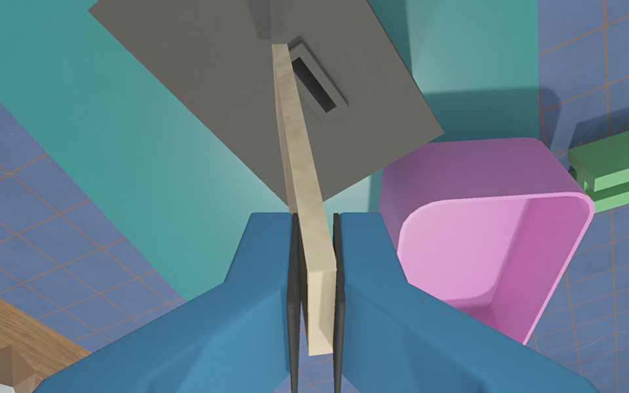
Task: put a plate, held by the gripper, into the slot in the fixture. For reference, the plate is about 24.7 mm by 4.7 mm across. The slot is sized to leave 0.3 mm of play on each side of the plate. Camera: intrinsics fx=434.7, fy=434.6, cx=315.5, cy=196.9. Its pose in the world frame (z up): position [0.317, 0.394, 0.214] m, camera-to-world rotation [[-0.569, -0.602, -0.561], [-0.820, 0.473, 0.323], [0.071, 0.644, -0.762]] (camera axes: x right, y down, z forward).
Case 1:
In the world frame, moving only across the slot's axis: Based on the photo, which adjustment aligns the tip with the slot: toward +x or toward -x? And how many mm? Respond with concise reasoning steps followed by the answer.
Move to the right ≈ 11.1 mm, along [-0.52, -0.85, 0.00]
Move further from the camera ≈ 13.1 mm, along [-0.85, 0.52, 0.00]
x: 11.1 × -0.52 + 13.1 × -0.85 = -16.9 mm
So: -x, 16.9 mm
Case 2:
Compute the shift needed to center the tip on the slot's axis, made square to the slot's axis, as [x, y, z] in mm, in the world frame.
[-17.0, -2.7, 0.0]
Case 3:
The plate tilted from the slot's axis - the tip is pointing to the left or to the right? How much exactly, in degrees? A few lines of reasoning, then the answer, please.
Tip at (281, 81)
50 mm back along its center line: (297, 176)
If it were straight, that would be at (283, 174)
The difference has a component of 13.8 px to the right
At about 4.21 px/mm, that's 13.8 / 4.21 = 3.3 mm
Its rear end leans asin(3.3 / 50) = 4° that way, so its tip points to the left
So: left, 4°
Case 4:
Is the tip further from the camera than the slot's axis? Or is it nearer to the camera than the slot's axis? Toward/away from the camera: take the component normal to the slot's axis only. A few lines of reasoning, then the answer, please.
Tip at (281, 81), slot at (313, 86)
Gap along the axis ≈ 21.4 mm
Pushed straight in, it lands at (280, 55)
Its miss has a component of 33.5 px nearer to the camera
Scale that way ≈ 2.56 px/mm
Offset = 33.5 / 2.56 = 13.1 mm
So: nearer
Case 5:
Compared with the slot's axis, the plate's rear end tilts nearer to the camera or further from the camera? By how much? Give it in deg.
further, 1°
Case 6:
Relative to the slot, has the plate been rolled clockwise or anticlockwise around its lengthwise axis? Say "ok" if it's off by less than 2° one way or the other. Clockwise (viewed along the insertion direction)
clockwise
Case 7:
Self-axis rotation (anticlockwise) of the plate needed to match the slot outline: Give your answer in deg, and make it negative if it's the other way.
35
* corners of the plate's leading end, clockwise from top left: (271, 44), (286, 43), (289, 114), (276, 115)
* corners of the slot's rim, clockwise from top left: (288, 64), (299, 56), (337, 106), (326, 113)
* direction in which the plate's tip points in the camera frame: [-0.14, -0.65, 0.75]
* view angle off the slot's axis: 26°
